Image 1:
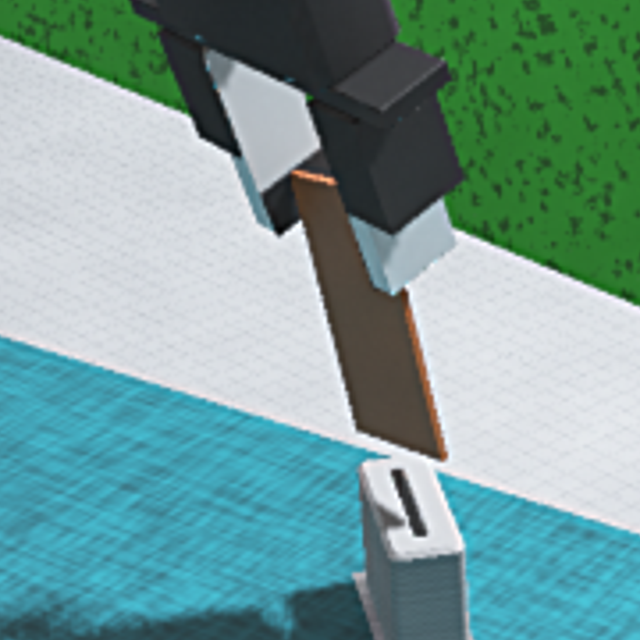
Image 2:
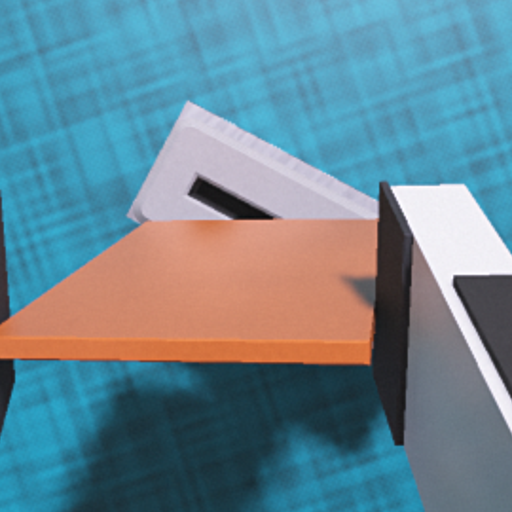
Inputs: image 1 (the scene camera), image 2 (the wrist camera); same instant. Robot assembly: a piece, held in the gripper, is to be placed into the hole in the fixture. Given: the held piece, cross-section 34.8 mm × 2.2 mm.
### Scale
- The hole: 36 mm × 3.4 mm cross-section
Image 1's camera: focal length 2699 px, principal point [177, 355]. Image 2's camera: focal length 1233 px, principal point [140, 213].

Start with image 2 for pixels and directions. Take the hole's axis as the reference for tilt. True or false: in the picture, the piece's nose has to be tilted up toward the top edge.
False
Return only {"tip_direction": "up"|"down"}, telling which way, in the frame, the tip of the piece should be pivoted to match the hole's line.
{"tip_direction": "down"}
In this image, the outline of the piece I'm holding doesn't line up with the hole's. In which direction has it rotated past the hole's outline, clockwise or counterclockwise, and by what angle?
Counterclockwise, 29°.
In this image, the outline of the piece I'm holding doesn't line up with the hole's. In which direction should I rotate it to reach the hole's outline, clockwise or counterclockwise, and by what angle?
Clockwise, 29°.
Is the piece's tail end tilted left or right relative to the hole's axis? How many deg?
Left, 7°
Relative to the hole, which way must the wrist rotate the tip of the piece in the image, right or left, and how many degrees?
Left, 7 degrees
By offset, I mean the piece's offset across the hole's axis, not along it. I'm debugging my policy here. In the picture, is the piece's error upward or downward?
Upward
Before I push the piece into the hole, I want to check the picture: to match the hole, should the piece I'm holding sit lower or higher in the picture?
lower
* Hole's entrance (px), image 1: [407, 500]
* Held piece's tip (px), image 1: [401, 445]
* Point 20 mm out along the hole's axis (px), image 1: [403, 431]
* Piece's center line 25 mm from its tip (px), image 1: [379, 357]
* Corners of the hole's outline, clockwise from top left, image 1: [388, 468], [401, 466], [428, 534], [414, 536]
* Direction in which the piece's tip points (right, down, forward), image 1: [0.25, 0.88, 0.39]
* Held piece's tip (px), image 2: [264, 226]
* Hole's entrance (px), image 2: [293, 239]
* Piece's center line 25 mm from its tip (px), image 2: [242, 256]
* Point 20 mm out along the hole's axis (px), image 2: [297, 247]
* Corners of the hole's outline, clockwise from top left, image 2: [197, 176], [401, 285], [390, 304], [186, 195]
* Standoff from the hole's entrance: 13 mm
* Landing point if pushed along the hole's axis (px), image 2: [264, 223]
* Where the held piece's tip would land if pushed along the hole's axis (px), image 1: [404, 490]
